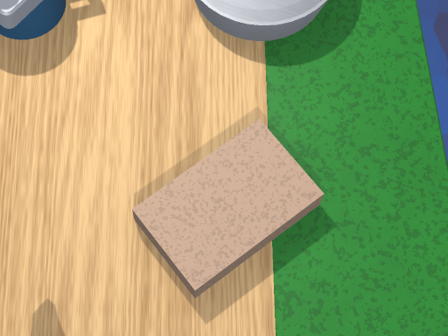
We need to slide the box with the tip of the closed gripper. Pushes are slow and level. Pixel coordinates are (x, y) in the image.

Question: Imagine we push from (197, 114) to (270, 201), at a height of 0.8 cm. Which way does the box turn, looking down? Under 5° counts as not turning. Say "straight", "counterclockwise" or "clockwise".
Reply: clockwise
